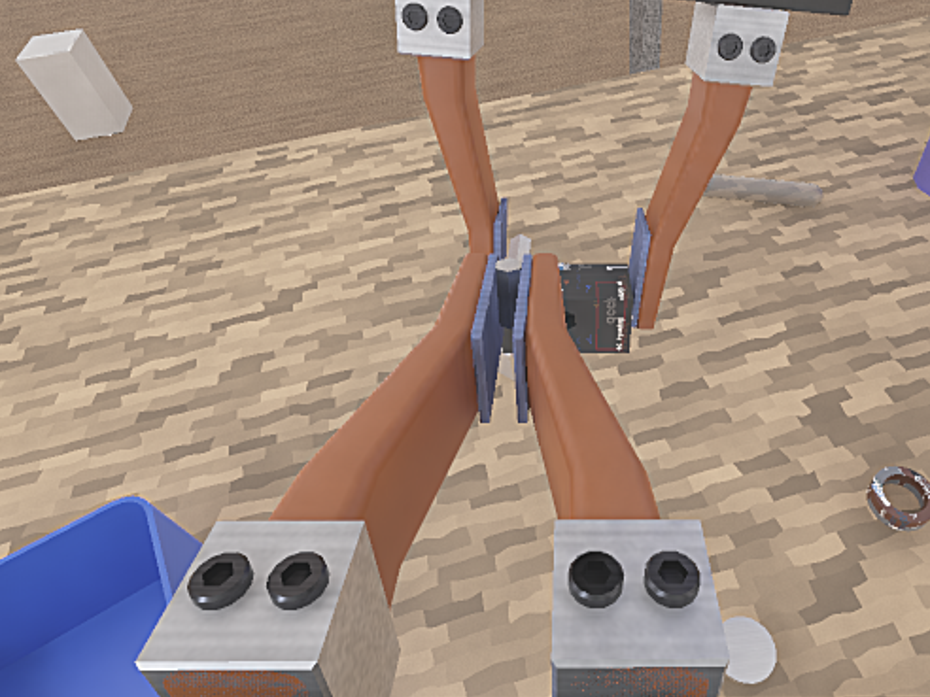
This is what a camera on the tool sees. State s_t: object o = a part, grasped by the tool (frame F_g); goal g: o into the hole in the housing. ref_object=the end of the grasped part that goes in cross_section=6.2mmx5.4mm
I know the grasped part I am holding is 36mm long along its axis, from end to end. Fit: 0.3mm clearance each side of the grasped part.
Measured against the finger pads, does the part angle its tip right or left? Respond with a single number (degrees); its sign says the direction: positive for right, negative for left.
0

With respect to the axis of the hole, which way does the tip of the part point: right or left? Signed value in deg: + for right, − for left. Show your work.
Tip at (521, 243)
30 mm back along its center line: (512, 303)
If it were straight, that would be at (512, 303)
The difference has a component of 0.0 px right
At about 4.43 px/mm, that's 0.0 / 4.43 = 0.0 mm
Its tail end leans asin(0.0 / 30) = 0° that way
Final answer: 0

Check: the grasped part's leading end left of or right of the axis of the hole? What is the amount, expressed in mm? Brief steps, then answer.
Tip at (521, 243), hole at (566, 320)
Gap along the axis ≈ 4.3 mm
Pushed straight in, it lands at (522, 236)
Its miss has a component of 49.1 px left
Scale that way ≈ 3.5 px/mm
Offset = 49.1 / 3.5 = 14.0 mm
Final answer: Left, 14.0 mm

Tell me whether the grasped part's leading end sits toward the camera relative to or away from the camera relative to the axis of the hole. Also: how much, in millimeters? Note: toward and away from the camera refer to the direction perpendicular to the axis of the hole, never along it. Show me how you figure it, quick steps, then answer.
Tip at (521, 243), hole at (566, 320)
Gap along the axis ≈ 4.3 mm
Pushed straight in, it lands at (522, 236)
Its miss has a component of 80.6 px toward the camera
Scale that way ≈ 3.04 px/mm
Offset = 80.6 / 3.04 = 26.5 mm
Final answer: Toward, 26.5 mm
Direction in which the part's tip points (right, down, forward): [-0.01, -0.56, 0.83]
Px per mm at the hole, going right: 3.3
